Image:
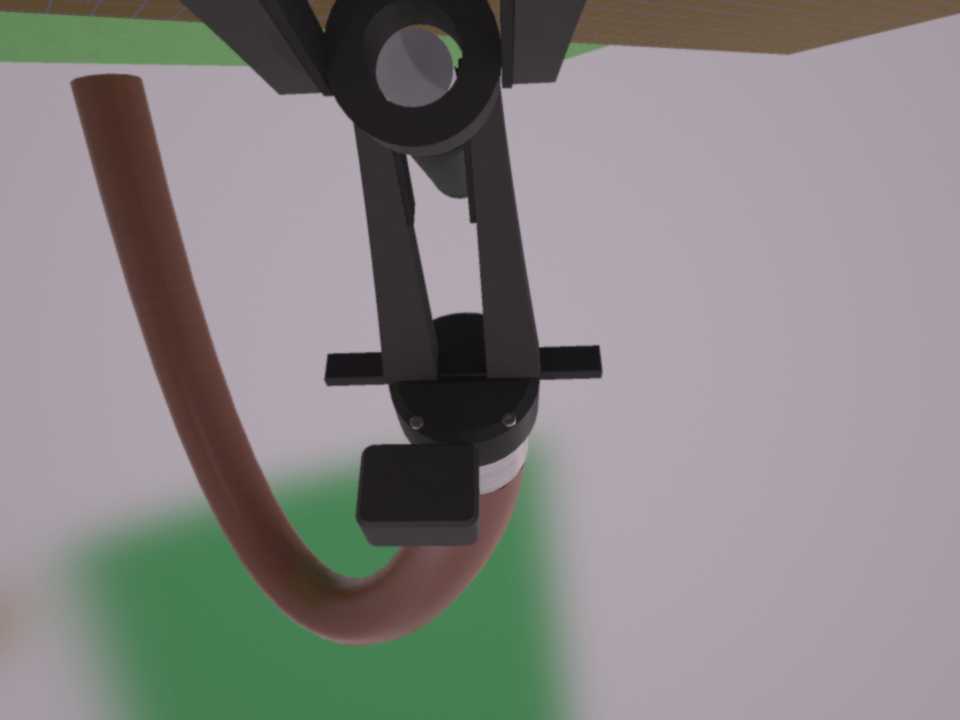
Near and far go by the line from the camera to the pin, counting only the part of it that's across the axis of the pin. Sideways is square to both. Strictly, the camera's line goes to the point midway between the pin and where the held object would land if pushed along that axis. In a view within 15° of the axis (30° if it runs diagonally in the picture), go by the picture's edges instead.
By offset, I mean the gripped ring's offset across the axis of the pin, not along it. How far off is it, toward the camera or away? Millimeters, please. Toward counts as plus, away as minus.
+5 mm
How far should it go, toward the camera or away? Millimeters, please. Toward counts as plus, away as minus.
-5 mm
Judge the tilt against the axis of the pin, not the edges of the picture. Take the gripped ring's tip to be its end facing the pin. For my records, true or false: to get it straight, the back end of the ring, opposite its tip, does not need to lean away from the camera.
False
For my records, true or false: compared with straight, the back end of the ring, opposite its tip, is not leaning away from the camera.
True
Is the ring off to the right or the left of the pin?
It's off to the right.
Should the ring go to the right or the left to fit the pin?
It should go to the left.
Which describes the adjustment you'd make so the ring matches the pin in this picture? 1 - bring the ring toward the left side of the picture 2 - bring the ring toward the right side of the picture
1
